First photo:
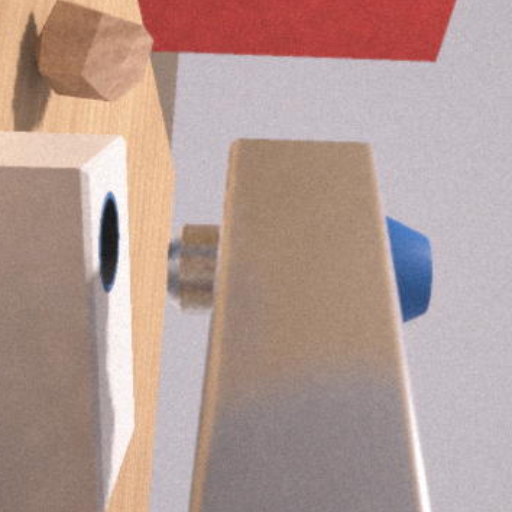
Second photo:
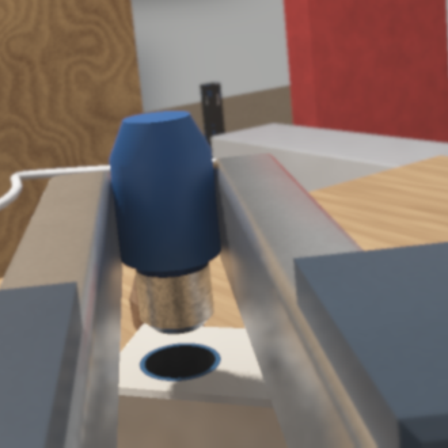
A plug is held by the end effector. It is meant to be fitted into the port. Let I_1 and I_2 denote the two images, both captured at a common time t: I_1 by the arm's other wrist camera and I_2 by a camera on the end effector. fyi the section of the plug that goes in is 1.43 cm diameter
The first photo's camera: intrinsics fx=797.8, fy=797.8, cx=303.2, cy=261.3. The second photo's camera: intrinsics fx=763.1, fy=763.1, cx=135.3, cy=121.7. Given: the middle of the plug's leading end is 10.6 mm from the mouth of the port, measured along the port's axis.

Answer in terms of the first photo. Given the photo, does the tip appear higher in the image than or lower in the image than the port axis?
lower

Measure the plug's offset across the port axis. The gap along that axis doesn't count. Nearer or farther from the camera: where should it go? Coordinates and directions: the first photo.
farther
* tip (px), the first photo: [170, 268]
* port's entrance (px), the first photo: [109, 242]
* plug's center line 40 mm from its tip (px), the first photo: [422, 275]
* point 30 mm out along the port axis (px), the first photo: [293, 247]
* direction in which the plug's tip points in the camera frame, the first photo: [-1.00, -0.03, -0.04]
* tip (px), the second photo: [178, 323]
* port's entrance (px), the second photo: [179, 361]
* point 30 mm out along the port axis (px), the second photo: [164, 217]
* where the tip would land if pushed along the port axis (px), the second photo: [183, 374]
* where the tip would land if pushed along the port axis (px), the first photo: [103, 266]

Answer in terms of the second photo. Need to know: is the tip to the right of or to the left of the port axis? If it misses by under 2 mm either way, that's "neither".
neither
